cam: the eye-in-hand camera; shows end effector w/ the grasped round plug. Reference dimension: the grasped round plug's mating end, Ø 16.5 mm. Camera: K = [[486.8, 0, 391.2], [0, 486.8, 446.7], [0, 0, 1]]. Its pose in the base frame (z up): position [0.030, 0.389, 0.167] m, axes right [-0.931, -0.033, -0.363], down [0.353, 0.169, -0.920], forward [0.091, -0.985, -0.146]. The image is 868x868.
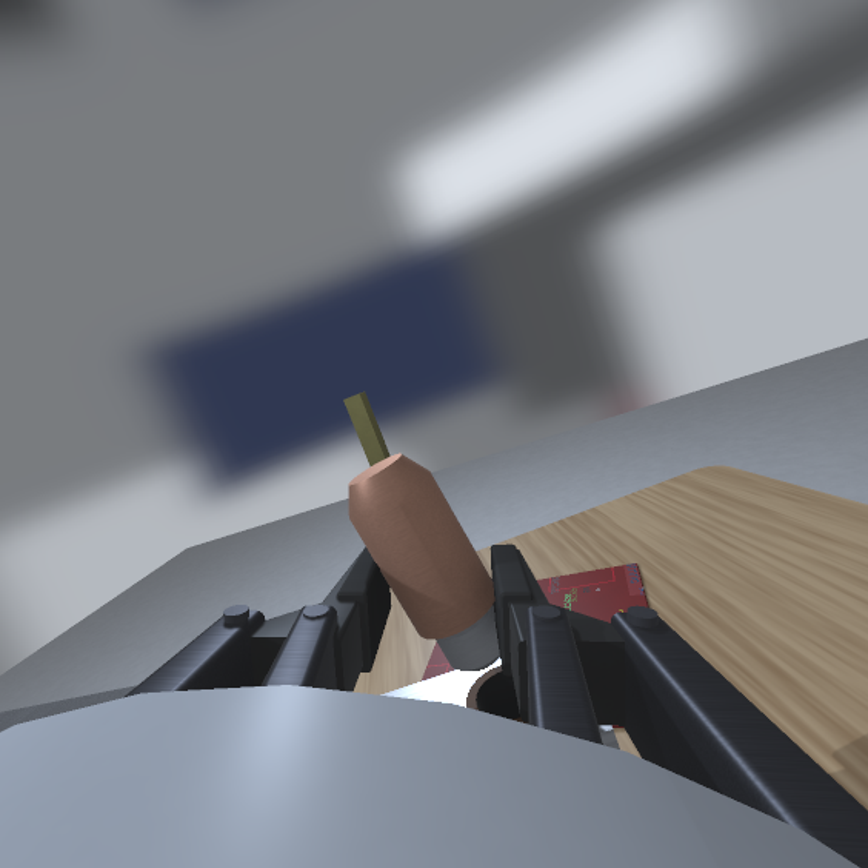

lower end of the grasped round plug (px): x=482, y=654
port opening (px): x=509, y=692
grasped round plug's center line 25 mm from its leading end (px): x=434, y=570
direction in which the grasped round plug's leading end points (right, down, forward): [0.50, 0.86, 0.12]
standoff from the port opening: 7.8 mm
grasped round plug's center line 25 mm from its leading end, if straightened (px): x=448, y=565
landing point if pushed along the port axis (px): x=493, y=680

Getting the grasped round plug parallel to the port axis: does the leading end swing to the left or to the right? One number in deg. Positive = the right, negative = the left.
-8.4

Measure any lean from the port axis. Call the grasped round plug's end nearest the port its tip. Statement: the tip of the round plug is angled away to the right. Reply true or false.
true

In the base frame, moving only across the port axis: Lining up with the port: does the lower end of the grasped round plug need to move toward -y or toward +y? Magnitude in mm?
+y, 6.0 mm

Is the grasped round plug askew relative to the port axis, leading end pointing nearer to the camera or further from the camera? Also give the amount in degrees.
nearer, 1.3°

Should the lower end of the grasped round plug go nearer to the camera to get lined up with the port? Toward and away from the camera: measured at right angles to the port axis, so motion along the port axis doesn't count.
yes

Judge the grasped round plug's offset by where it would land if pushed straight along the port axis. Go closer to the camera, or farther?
Closer.

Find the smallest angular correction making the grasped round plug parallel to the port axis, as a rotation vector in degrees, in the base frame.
[-1, -8, 0]

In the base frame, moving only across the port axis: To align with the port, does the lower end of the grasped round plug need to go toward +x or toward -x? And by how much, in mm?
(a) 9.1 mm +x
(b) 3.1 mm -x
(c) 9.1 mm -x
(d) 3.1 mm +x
b

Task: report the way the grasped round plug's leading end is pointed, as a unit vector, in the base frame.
[-0.15, 0.01, -0.99]
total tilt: 8.5°
